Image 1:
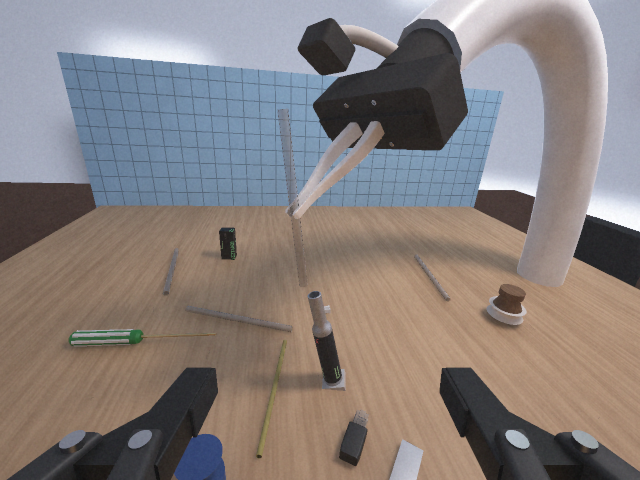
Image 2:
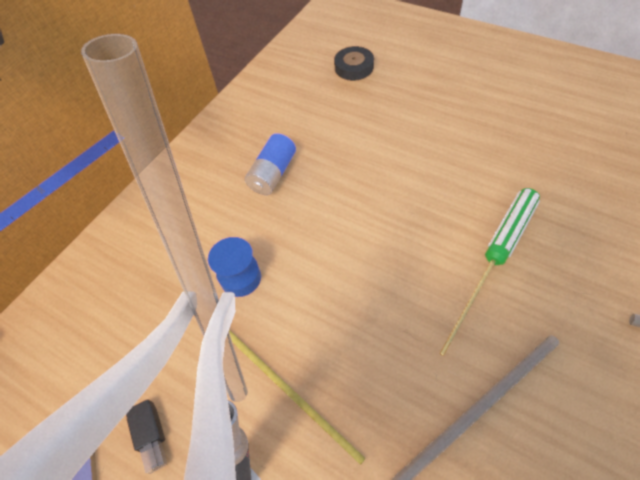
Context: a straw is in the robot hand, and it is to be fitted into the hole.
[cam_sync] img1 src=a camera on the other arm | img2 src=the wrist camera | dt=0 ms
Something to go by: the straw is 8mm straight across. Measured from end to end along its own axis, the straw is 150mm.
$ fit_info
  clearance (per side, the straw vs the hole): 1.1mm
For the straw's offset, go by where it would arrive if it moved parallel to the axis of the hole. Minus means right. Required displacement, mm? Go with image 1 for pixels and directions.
-7.6 mm

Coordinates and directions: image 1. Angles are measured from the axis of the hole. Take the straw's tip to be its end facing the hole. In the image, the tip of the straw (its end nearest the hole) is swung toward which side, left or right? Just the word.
left

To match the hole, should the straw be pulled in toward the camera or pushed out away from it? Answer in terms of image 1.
Pulled in

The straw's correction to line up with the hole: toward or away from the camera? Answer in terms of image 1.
Toward
